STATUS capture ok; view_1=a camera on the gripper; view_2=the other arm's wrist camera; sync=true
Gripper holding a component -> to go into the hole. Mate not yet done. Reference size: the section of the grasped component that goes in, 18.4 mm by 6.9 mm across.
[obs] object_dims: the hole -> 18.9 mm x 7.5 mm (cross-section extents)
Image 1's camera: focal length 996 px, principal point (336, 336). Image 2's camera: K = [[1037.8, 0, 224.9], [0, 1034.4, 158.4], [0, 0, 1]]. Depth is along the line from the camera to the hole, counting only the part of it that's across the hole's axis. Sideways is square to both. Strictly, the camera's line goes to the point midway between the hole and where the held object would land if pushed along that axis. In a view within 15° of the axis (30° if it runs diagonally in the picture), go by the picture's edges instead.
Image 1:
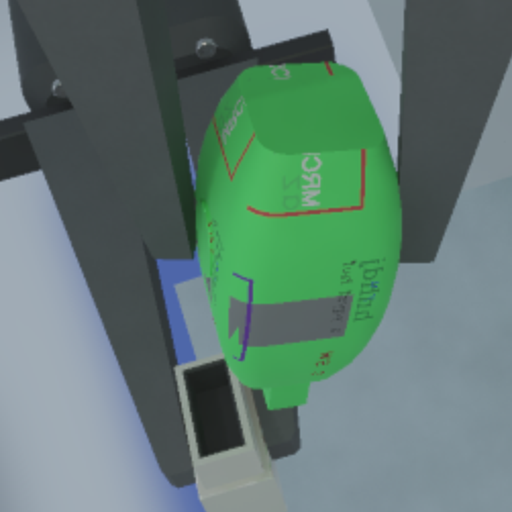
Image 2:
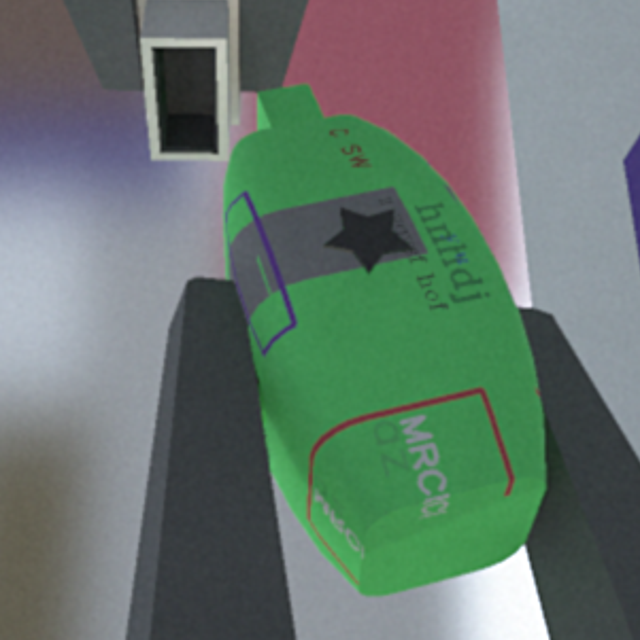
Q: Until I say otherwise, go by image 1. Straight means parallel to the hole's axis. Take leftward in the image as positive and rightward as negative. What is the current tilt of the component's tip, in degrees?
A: 16°
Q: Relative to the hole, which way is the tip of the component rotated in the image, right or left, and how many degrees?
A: Left, 16 degrees
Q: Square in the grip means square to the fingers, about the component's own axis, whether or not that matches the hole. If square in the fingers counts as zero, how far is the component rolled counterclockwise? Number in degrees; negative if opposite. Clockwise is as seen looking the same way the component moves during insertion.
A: 17
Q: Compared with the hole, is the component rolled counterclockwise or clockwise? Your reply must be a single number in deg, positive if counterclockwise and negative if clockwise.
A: 1
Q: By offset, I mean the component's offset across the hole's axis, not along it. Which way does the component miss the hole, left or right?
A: right
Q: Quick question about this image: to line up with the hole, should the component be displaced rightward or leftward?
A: It should be displaced leftward.
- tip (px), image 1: (275, 369)
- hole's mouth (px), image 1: (213, 406)
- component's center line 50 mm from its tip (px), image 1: (303, 154)
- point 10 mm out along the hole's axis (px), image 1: (199, 377)
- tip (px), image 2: (281, 136)
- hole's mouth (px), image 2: (186, 102)
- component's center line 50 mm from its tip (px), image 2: (416, 462)
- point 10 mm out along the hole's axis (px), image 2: (182, 153)
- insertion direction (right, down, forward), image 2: [0.04, -0.71, 0.70]
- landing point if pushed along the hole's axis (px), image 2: (281, 105)
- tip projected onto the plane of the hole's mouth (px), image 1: (281, 387)
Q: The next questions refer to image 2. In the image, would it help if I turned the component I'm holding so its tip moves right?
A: Yes
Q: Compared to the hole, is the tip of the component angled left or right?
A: Left.
